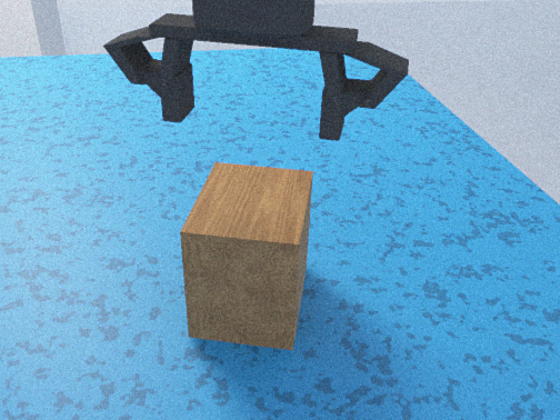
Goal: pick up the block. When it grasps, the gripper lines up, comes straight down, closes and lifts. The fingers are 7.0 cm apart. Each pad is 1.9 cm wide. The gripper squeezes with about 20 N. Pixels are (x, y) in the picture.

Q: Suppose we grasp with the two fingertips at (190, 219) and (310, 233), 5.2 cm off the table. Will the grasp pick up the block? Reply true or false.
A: true
